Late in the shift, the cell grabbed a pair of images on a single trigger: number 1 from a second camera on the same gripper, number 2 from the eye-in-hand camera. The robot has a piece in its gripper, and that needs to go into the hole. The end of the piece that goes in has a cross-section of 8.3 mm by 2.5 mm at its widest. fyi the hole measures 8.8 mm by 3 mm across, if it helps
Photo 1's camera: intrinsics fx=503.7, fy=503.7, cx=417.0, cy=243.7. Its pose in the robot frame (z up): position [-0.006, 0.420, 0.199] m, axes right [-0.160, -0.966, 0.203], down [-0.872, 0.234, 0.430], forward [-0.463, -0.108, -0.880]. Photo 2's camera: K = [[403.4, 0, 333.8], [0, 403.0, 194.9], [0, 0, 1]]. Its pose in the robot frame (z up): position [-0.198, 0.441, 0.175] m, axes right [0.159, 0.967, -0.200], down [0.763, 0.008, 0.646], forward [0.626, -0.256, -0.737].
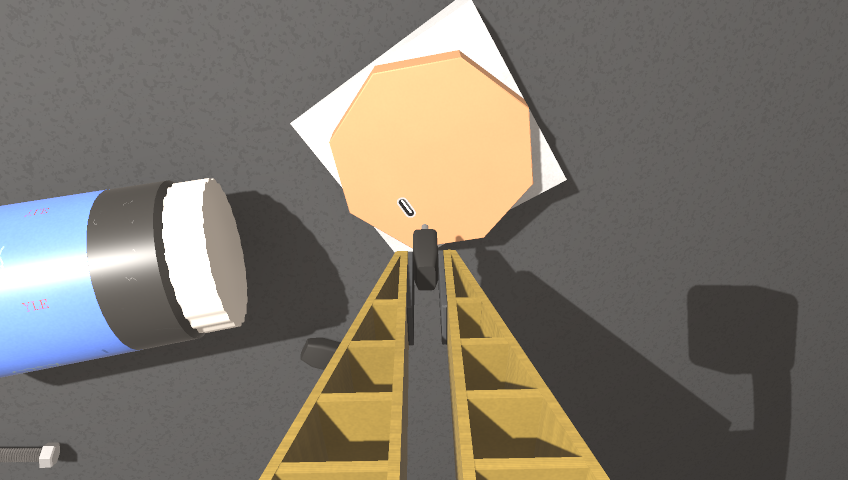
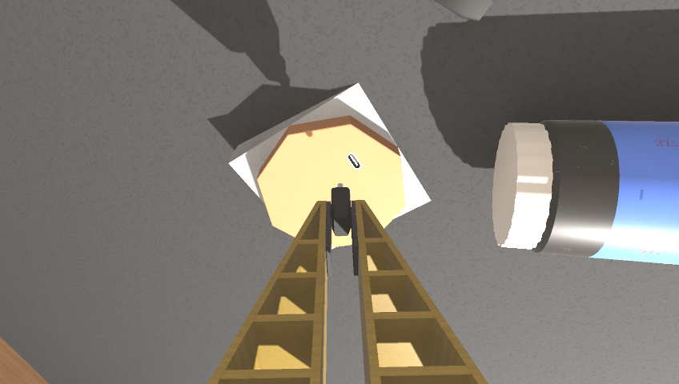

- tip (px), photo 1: (425, 233)
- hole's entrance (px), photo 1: (406, 207)
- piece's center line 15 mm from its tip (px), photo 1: (425, 257)
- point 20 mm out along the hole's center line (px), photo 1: (405, 234)
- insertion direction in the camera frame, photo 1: [0.00, -0.55, 0.83]
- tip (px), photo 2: (340, 190)
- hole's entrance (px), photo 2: (354, 161)
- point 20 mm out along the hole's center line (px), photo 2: (356, 182)
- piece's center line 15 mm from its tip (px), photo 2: (340, 210)
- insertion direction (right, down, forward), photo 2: [0.00, -0.55, 0.83]
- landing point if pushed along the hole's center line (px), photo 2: (339, 165)
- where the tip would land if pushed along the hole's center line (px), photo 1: (424, 202)
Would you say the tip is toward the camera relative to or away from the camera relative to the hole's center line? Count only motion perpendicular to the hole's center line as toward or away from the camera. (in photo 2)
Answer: away
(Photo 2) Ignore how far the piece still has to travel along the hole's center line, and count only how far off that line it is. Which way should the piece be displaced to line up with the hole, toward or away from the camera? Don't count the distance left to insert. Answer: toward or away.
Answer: toward
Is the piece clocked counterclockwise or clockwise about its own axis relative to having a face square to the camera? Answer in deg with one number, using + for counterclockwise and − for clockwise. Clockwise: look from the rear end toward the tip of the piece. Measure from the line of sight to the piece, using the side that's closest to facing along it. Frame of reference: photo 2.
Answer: 0
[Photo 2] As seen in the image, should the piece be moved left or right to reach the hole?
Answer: Right
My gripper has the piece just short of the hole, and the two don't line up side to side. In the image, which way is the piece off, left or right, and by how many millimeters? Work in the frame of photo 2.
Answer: Left, 7 mm
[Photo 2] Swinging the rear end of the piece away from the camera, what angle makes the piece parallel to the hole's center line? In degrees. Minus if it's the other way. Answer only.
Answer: 0
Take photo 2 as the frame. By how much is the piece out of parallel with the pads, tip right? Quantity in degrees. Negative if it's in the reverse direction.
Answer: 0
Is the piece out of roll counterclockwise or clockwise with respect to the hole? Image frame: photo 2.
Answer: clockwise
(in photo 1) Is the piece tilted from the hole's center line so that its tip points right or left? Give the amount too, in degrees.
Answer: 0°
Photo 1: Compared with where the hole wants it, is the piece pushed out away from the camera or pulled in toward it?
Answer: Pulled in
